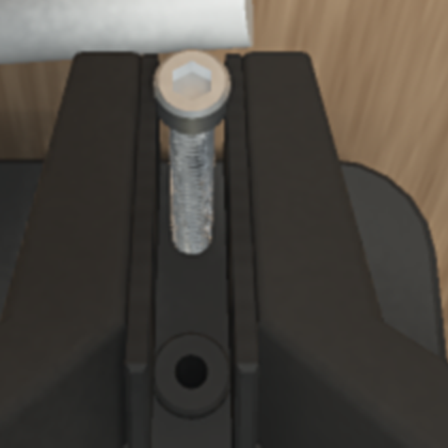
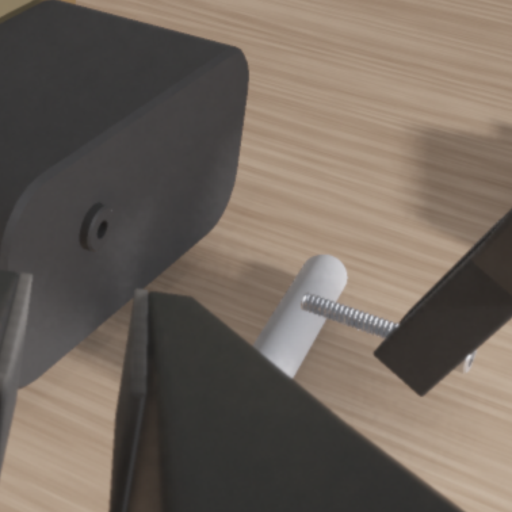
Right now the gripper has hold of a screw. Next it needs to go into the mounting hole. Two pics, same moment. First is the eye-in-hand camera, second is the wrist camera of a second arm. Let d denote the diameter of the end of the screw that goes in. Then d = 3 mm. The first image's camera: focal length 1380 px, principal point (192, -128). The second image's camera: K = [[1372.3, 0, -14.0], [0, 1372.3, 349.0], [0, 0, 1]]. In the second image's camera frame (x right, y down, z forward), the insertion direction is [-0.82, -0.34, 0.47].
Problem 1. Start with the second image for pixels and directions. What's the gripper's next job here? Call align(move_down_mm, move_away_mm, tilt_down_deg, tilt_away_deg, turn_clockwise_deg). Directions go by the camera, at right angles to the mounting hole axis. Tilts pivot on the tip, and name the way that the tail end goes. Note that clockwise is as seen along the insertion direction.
align(0.0, 0.0, 0, 0, 0)
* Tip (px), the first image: (191, 236)
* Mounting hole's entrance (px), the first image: (191, 371)
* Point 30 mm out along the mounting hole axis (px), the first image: (191, 263)
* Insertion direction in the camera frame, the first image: [0.00, 0.58, 0.81]
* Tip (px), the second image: (304, 300)
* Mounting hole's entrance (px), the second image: (102, 229)
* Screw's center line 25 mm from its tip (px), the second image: (466, 357)
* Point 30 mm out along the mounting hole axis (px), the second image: (269, 288)
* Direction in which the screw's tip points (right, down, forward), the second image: [-0.82, -0.34, 0.47]
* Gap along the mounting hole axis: 36 mm
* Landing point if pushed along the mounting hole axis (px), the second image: (102, 229)
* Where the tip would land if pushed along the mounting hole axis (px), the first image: (191, 371)
